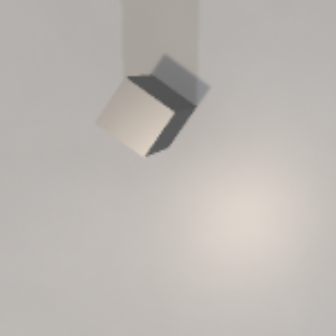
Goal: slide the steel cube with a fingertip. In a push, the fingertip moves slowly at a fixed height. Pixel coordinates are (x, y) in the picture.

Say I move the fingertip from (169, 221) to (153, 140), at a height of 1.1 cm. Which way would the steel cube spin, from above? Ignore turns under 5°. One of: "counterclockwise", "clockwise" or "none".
none
